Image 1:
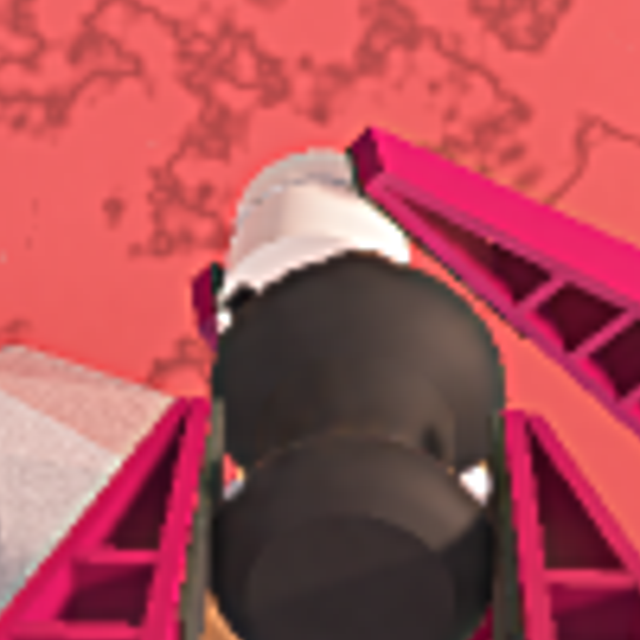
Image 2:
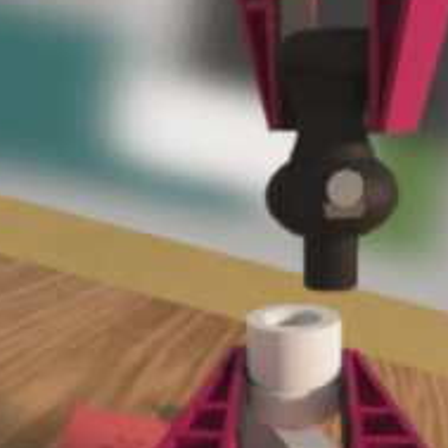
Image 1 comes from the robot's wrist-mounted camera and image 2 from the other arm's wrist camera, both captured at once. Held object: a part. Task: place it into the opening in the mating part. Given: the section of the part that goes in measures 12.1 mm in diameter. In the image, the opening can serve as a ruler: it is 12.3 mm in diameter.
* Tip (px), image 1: (360, 296)
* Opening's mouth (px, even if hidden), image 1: (314, 319)
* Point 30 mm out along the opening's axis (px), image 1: (301, 469)
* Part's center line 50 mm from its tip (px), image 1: (349, 584)
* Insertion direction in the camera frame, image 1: [0.09, -0.50, 0.86]
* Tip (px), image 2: (330, 285)
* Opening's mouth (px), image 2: (293, 317)
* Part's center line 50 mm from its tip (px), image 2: (332, 43)
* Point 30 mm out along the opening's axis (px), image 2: (291, 182)
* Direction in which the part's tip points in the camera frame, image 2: [0.03, 0.95, 0.32]
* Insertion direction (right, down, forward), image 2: [0.03, 0.95, 0.32]
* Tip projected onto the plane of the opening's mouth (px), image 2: (330, 315)
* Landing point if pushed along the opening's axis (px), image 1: (361, 266)
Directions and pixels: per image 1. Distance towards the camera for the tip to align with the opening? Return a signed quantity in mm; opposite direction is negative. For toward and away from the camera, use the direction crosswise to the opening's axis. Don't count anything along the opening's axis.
-7.0
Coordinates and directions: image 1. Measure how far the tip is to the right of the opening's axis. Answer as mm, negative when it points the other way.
4.9
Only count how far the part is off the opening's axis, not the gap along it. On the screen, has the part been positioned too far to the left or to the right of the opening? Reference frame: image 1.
It has been positioned too far to the right.
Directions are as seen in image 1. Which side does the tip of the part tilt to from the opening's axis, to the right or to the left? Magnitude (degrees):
0.0°
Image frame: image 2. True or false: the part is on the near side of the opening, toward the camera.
False
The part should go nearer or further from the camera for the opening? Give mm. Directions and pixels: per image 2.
Nearer, 1.5 mm.
